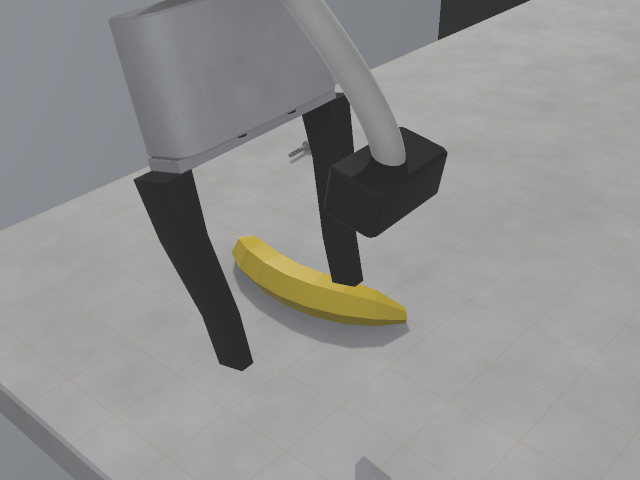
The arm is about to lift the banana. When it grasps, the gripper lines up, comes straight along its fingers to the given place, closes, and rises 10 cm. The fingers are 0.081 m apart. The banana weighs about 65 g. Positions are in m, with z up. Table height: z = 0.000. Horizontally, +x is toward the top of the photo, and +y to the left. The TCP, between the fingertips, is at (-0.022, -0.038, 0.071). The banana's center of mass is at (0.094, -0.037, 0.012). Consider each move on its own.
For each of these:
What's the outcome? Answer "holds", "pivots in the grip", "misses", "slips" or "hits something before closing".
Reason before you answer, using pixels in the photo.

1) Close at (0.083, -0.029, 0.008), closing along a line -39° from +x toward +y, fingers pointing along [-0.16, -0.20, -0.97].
Open fingertips: (245, 324) and (324, 269)
Their height above the table: 0.008 m
Way in: clear.
The fingers overlap it by 0.021 m from their tips.
Width at the pads: 0.031 m
Once gripped, the pads press on it head-on.
Weight: about 65 g
Center of mass: (299, 281)
The pads can hold that.
Answer: holds

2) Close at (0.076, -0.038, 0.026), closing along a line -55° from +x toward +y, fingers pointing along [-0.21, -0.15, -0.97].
Open fingertips: (246, 301) and (349, 260)
Their height above the table: 0.026 m
Way in: clear.
The fingers overlap it by 0.002 m from their tips.
They meet a corner or a slope.
That's too steep for friction to hold.
Answer: slips

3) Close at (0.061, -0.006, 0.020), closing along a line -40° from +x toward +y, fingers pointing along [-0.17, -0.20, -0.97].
Open fingertips: (203, 331) and (291, 274)
Their height above the table: 0.020 m
Way in: a finger hits the banana at (286, 256).
Answer: hits something before closing

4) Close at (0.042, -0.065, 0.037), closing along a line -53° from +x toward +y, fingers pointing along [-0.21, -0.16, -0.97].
Open fingertips: (288, 322) and (392, 275)
Their height above the table: 0.037 m
Way in: clear.
Between the pads: nothing. They close 0.014 m short of it.
Answer: misses

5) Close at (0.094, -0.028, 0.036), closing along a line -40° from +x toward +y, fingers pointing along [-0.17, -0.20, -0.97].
Open fingertips: (242, 280) and (324, 228)
Their height above the table: 0.036 m
Way in: clear.
Between the pads: nothing. They close 0.007 m short of it.
Answer: misses

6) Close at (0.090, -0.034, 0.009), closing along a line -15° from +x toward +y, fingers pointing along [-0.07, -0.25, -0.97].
Open fingertips: (277, 324) and (310, 256)
Their height above the table: 0.009 m
Way in: clear.
The fingers overlap it by 0.020 m from their tips.
Width at the pads: 0.039 m
Once gripped, the pads press on it about 5° from head-on.
Weight: about 65 g
Center of mass: (299, 281)
The pads can hold that.
Answer: holds
